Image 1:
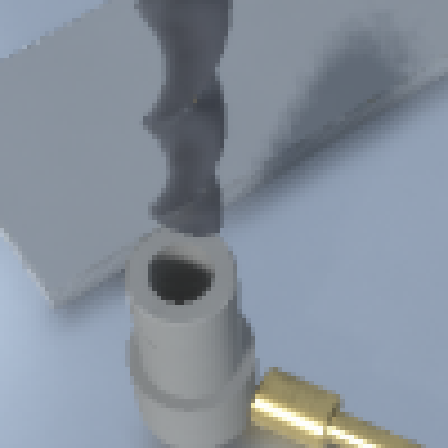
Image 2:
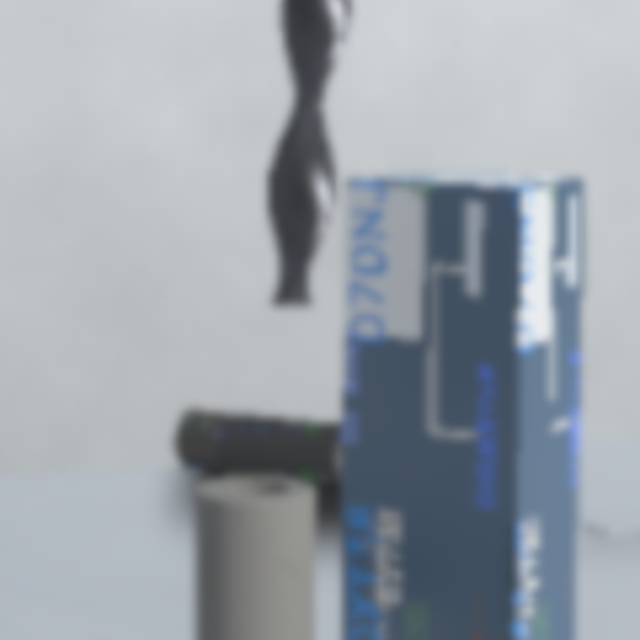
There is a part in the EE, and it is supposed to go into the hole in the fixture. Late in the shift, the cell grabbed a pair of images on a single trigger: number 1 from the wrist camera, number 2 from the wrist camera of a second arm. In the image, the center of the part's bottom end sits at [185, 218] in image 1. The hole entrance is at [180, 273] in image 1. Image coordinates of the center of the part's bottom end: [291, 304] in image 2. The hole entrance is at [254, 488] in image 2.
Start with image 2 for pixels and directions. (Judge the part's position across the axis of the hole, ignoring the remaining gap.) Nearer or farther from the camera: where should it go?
nearer
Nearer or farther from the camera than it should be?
farther
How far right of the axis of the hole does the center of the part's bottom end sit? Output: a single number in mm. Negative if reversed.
5
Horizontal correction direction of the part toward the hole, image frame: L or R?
L
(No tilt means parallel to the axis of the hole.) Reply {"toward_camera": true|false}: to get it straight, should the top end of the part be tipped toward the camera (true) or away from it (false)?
{"toward_camera": true}
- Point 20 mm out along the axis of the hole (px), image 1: [170, 199]
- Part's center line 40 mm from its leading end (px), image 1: [183, 39]
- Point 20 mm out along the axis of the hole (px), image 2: [254, 329]
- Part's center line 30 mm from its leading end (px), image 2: [311, 60]
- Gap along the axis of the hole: 23 mm
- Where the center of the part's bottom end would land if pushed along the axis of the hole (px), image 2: [291, 486]
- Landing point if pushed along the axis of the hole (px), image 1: [195, 302]
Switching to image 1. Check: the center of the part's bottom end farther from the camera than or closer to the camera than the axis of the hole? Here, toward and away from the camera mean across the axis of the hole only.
Closer
